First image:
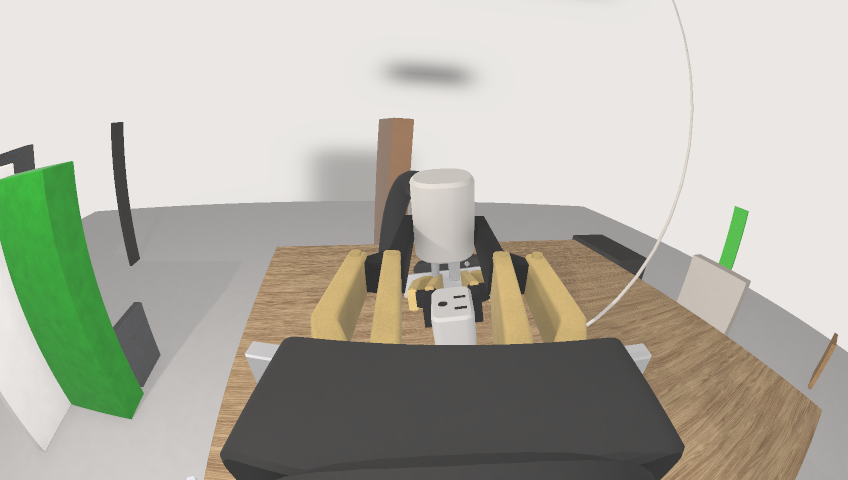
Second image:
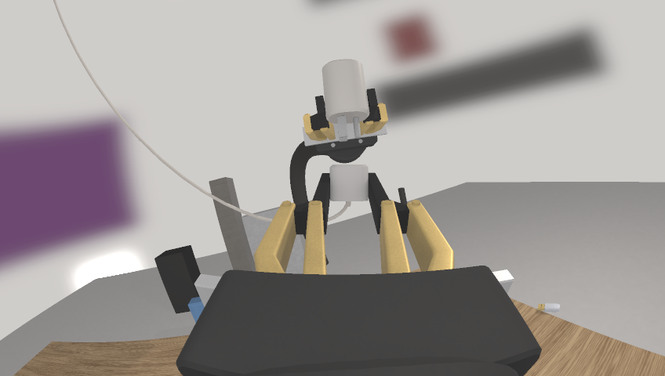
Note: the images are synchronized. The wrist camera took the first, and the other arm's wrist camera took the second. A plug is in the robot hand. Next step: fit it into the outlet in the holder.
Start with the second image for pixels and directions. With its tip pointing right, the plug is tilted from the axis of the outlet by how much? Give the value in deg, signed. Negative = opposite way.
5
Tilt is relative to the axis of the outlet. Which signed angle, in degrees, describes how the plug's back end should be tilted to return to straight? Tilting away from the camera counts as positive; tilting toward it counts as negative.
-6°
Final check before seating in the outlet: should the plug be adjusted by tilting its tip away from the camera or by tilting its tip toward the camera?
It should be adjusted by tilting its tip 6° away from the camera.
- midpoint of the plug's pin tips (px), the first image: (445, 274)
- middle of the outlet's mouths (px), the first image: (452, 302)
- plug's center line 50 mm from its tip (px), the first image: (442, 195)
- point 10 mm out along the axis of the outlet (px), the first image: (450, 289)
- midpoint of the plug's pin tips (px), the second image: (350, 138)
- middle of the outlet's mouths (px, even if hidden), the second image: (348, 165)
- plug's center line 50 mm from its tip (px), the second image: (343, 79)
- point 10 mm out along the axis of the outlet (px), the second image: (348, 152)
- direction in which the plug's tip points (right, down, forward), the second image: [0.09, 0.99, -0.06]
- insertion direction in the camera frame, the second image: [0.01, 1.00, 0.05]
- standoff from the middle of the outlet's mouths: 20.1 mm
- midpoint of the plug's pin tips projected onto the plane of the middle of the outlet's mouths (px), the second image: (350, 165)
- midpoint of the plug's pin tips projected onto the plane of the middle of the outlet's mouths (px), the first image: (449, 302)
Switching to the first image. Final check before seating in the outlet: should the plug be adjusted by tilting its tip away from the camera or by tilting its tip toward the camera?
It should be adjusted by tilting its tip 6° toward the camera.
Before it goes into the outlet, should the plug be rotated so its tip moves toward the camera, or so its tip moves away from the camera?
It should be rotated so its tip moves toward the camera.
